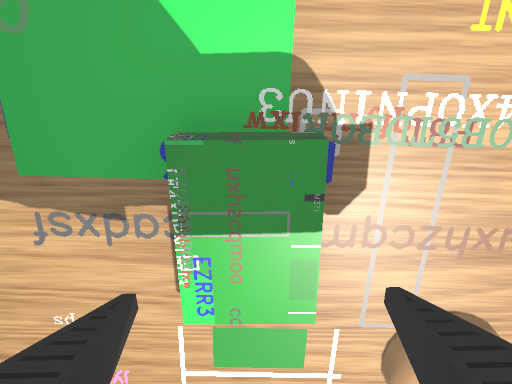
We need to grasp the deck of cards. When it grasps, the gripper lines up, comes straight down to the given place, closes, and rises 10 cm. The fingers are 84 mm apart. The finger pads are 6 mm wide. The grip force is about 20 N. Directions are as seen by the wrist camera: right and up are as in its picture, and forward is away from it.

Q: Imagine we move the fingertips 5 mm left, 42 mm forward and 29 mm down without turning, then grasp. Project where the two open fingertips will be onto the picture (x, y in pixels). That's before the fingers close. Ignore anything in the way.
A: (159, 332) and (338, 328)

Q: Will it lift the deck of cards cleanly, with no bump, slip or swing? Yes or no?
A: No

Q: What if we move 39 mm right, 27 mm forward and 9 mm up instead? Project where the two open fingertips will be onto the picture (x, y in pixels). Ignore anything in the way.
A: (252, 257) and (451, 252)
